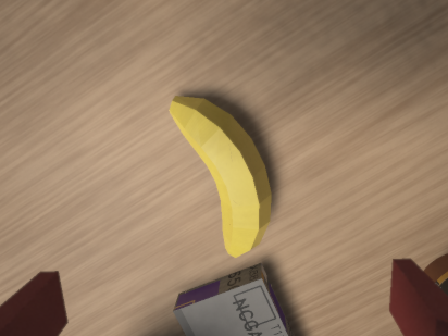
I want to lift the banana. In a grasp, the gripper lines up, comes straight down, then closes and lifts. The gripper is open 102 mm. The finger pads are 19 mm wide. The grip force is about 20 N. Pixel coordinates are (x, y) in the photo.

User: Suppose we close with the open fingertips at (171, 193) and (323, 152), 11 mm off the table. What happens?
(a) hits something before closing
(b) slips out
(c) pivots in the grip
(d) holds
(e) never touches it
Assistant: d
